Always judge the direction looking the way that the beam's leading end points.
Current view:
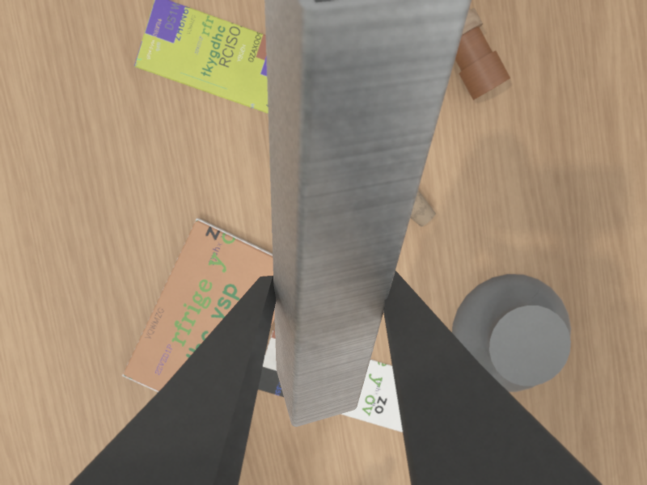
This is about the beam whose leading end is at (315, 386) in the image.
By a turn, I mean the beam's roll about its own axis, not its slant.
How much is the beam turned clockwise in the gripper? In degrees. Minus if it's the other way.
-16

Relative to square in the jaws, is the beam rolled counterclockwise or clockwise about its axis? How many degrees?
counterclockwise, 16 degrees

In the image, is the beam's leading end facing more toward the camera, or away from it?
away
